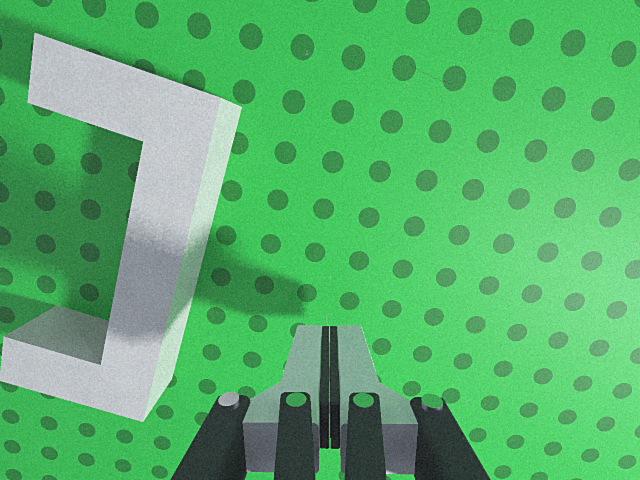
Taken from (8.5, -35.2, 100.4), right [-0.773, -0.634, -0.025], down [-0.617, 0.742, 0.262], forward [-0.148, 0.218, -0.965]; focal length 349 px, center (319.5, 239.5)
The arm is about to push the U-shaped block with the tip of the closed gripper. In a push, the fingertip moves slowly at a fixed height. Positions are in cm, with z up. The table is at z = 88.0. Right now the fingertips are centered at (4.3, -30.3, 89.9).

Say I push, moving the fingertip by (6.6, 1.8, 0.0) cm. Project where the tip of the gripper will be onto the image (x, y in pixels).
(135, 263)

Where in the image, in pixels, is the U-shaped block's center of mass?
(139, 252)

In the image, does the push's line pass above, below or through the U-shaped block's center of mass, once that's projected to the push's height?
Through it

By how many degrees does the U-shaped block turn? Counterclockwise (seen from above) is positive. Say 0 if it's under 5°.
0
